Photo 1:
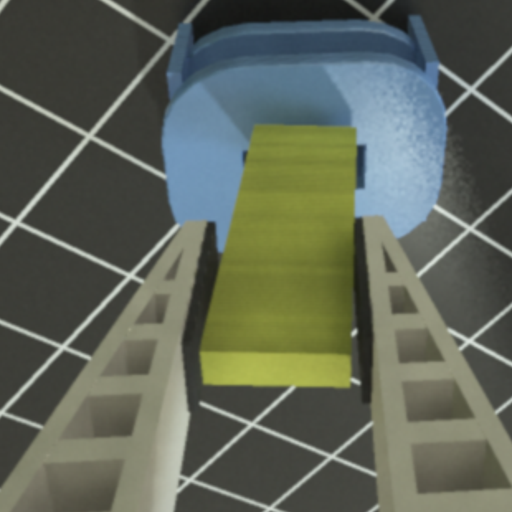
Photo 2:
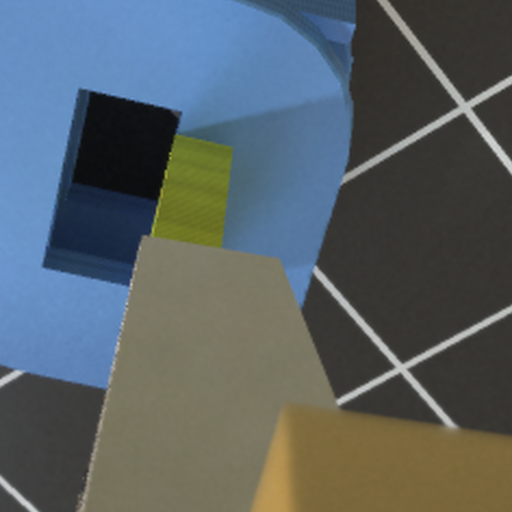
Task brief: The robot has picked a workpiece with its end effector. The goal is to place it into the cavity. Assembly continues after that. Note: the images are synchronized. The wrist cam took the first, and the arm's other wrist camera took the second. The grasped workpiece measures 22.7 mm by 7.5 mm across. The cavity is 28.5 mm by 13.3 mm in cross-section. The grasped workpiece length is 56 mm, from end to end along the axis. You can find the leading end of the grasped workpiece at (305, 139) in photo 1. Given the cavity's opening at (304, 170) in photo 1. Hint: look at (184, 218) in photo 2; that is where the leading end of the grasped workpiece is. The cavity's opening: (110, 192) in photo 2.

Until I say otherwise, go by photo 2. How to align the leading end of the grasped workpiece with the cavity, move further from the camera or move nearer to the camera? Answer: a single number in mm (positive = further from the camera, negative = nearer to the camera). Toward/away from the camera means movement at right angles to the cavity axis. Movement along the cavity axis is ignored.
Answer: 0

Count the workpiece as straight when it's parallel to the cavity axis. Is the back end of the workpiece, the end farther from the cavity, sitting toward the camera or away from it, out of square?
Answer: Toward the camera

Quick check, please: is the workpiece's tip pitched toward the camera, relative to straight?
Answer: No

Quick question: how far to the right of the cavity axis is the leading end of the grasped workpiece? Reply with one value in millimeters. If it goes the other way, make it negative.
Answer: 10

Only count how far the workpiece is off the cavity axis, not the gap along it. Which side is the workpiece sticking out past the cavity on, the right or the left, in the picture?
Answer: right
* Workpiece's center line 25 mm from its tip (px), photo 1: (295, 220)
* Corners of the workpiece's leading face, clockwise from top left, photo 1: (254, 124), (357, 126), (356, 153), (255, 151)
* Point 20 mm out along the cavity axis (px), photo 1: (308, 234)
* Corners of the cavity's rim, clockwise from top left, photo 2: (78, 87), (182, 111), (139, 288), (41, 267)
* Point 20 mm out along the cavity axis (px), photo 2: (79, 294)
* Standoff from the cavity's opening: 2 mm
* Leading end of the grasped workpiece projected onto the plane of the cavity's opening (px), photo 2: (186, 211)
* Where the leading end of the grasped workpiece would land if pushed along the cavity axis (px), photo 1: (305, 134)

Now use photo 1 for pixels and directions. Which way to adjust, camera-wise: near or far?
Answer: Far.

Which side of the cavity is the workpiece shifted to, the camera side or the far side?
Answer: The camera side, 10 mm.

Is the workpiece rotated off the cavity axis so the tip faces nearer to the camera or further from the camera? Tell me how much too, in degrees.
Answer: 0°
